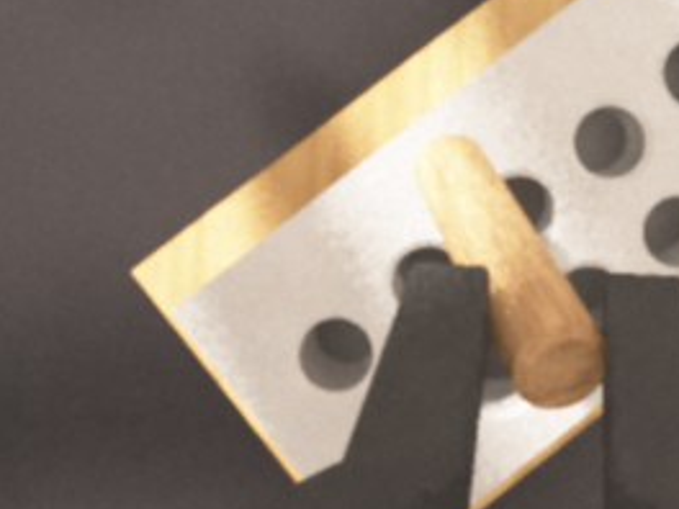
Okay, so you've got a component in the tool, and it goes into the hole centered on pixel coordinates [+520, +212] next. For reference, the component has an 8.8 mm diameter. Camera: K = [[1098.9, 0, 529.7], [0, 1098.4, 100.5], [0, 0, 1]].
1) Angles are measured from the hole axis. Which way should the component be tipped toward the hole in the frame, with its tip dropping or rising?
dropping
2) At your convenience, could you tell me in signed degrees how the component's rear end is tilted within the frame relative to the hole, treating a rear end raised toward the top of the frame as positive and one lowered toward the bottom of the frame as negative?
-22°
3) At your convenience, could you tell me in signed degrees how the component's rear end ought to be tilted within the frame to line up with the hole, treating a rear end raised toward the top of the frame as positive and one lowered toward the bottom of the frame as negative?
+22°
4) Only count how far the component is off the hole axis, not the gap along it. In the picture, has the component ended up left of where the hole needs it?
Yes
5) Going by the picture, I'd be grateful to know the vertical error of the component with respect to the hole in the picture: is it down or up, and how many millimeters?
Up, 6 mm
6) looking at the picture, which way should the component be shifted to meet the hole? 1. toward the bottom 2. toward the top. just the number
1
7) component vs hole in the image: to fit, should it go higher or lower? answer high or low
low
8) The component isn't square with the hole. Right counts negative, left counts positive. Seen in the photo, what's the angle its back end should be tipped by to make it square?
14°
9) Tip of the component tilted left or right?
Left
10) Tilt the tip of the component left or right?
Right
